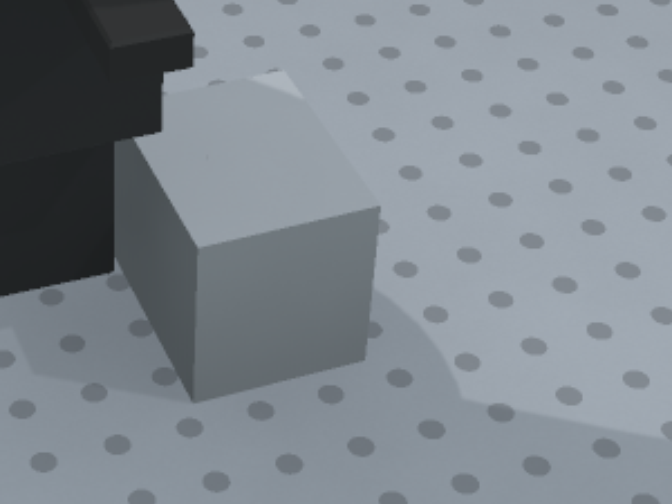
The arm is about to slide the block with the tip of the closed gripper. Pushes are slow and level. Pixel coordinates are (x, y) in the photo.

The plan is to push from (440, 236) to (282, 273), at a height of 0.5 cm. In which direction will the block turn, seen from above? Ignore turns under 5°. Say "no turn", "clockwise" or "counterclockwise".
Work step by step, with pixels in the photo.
In the photo, it goes mostly left.
The center of mass is at (239, 232). Projected to the push's height, it's at (237, 284).
The push's line passes through the center of mass.
Pushing left, through the center of mass, slides it with almost no turn.
Answer: no turn
